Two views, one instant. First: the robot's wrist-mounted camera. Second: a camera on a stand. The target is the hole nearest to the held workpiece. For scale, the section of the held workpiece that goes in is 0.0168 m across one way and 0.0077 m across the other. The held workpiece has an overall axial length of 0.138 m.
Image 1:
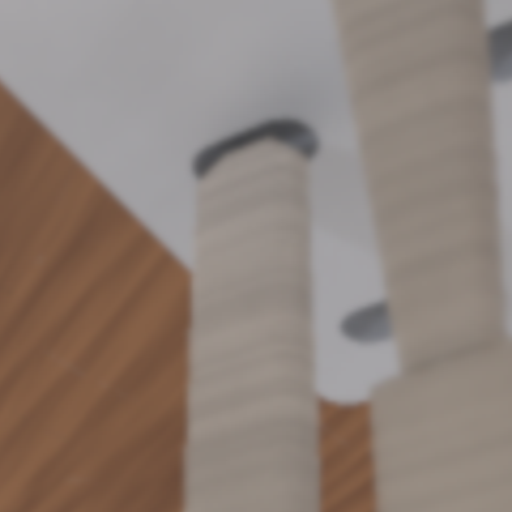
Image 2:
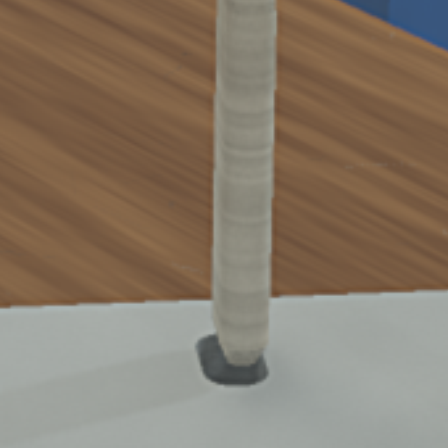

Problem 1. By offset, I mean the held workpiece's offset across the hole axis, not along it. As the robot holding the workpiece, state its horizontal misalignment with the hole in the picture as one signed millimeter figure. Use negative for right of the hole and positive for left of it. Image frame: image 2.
-1.2 mm
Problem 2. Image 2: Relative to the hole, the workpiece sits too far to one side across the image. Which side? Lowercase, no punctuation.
right
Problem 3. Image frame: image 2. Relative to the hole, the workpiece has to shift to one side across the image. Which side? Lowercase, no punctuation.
left
